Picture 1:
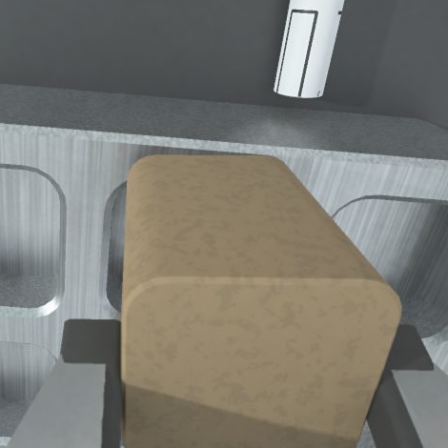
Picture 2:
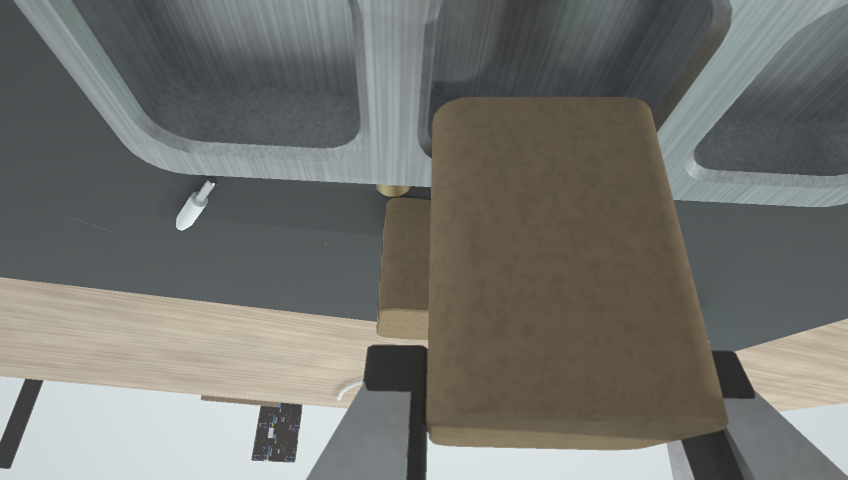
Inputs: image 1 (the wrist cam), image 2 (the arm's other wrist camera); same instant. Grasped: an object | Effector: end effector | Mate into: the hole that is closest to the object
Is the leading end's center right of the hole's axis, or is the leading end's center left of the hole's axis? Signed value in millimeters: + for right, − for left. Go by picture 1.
5.7
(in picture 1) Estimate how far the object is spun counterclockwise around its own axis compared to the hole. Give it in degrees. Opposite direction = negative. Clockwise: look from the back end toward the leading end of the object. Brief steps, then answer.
Across its leading end, its midline runs from (129, 227) to (278, 228)
Matched to the hole, that would run from (129, 222) to (277, 234)
So it's rolled about 5° counterclockwise
Final answer: 5
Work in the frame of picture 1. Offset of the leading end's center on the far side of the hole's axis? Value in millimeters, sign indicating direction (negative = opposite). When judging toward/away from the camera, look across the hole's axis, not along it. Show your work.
Picture 1: leading end at (203, 228), hole at (188, 261)
Picture 2: leading end at (527, 163), hole at (550, 95)
Let g be the gap along the axis, d the offset away from picture 1's camera, and s the offset to the right in picture 1
s ≈ 5.7 mm
In picture 1 it looks -7.4 mm out along the axis: 0.53 g + 0.85 d - 0.04 s = -7.4
In picture 2 it looks 12.0 mm out along the axis: 0.73 g - 0.69 d - 0.02 s = 12.0
Solving: g = 5.4 mm, d = -11.8 mm
Final answer: -11.8
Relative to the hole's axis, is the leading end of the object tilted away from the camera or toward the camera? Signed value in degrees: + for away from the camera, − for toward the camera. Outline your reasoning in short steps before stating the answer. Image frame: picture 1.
Leading end at (203, 228)
50 mm back along its center line: (248, 383)
If it were straight, that would be at (248, 383)
The difference has a component of 0.0 px away from the camera
At about 4.91 px/mm, that's 0.0 / 4.91 = 0.0 mm
Its back end leans asin(0.0 / 50) = 0° that way
Final answer: 0
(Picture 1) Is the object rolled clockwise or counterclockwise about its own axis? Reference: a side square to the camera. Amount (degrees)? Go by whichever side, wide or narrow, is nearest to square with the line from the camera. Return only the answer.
18° clockwise
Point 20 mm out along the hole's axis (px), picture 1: (197, 307)
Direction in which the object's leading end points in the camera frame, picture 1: [0.03, -0.45, 0.89]
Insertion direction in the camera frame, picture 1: [0.03, -0.45, 0.89]
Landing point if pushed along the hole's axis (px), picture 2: (525, 141)
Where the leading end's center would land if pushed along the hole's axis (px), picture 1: (200, 218)
